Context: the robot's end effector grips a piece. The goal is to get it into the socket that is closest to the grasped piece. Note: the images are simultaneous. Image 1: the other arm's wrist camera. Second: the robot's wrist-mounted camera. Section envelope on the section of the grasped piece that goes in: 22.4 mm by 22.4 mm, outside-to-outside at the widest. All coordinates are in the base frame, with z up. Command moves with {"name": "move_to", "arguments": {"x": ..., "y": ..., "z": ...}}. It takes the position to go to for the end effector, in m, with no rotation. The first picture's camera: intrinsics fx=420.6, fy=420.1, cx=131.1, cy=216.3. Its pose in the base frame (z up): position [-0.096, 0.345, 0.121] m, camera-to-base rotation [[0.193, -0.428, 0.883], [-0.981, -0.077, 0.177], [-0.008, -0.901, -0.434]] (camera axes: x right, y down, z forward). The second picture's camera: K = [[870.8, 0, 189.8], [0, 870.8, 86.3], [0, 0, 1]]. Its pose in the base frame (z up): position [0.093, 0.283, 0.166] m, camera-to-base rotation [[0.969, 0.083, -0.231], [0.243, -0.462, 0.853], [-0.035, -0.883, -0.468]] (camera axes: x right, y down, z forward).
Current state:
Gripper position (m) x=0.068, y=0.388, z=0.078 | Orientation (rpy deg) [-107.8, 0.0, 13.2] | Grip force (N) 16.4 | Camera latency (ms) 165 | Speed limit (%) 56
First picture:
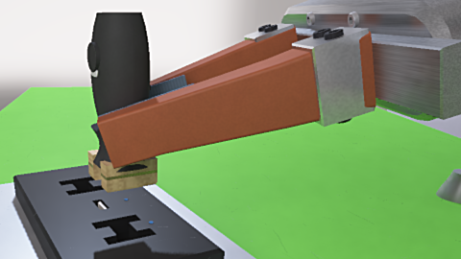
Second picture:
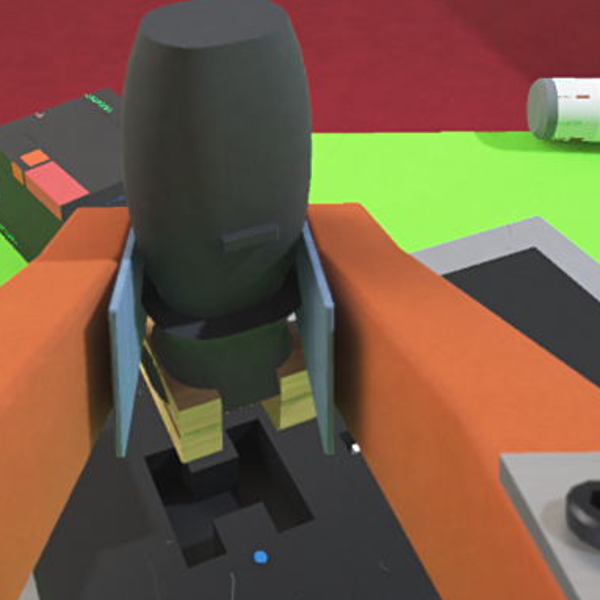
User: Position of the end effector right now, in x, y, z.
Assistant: x=0.068, y=0.388, z=0.078

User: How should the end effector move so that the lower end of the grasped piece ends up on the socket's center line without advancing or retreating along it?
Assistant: {"name": "move_to", "arguments": {"x": 0.068, "y": 0.388, "z": 0.078}}

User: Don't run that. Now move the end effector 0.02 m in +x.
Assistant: {"name": "move_to", "arguments": {"x": 0.088, "y": 0.388, "z": 0.078}}
